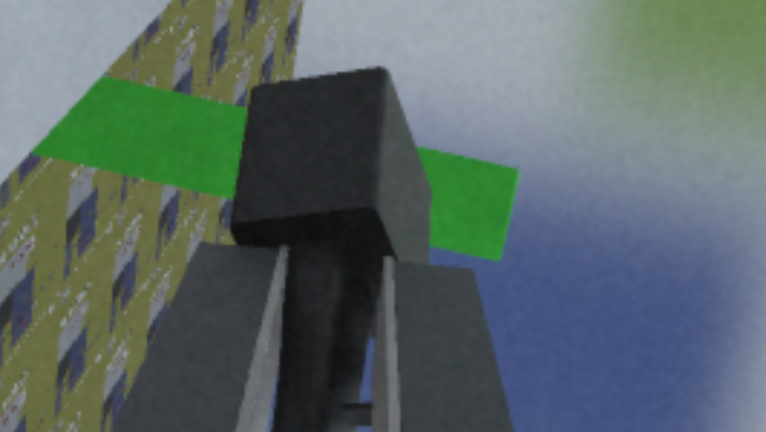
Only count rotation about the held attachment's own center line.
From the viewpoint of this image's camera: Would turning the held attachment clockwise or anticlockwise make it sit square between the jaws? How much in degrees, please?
Clockwise, 20°
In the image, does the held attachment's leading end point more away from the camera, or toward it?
Away
